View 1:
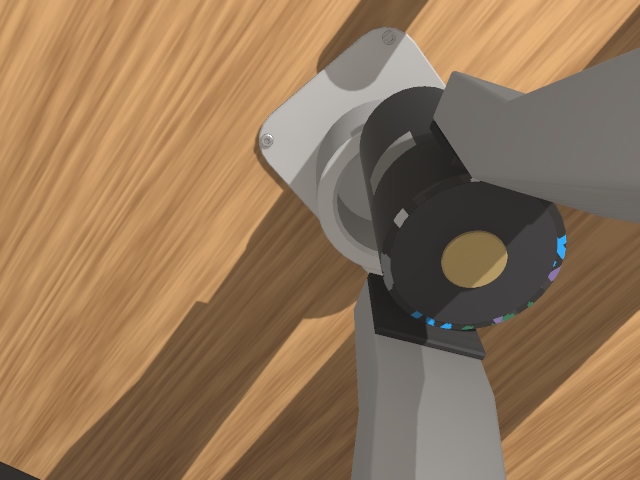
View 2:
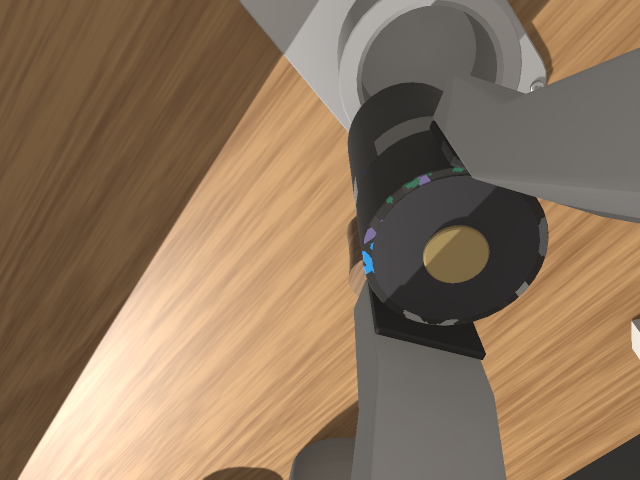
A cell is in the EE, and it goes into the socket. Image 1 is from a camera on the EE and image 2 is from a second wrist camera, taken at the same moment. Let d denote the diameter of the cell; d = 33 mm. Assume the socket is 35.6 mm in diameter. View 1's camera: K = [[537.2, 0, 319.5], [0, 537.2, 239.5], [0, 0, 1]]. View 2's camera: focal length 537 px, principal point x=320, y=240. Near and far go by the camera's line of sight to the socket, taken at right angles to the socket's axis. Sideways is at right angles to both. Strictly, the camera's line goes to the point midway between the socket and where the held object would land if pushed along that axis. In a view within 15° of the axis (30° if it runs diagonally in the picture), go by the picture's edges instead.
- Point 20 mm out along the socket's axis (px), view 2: x=443, y=102
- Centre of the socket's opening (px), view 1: x=397, y=201
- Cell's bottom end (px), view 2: x=406, y=142
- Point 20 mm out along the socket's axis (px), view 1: x=408, y=230
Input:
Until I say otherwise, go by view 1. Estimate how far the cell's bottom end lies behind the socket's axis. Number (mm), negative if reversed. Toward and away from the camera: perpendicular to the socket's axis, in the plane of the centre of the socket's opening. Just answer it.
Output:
-13.0
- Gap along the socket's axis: 0.9 mm
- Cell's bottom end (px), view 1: x=418, y=145
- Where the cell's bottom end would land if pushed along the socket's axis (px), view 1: x=417, y=144
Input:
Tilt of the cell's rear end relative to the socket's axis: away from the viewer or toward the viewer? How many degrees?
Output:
2 degrees away
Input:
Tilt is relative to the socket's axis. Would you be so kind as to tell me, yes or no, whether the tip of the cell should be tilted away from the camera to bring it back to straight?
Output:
Yes
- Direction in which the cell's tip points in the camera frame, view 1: [0.00, -0.48, 0.88]
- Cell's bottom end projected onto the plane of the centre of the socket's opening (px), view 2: x=406, y=141
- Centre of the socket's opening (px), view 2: x=429, y=79
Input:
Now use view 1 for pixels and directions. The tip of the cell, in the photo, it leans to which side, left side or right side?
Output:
right
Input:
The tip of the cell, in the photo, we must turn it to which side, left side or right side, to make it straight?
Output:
left
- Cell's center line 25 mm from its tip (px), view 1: x=435, y=180
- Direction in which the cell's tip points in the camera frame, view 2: [0.00, -0.48, 0.88]
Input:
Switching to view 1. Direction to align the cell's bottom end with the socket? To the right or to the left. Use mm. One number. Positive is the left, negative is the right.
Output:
+12.1
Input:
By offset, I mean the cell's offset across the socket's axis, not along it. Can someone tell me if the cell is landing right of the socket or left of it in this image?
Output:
It's landing right of it.
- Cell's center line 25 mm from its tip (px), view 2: x=421, y=176
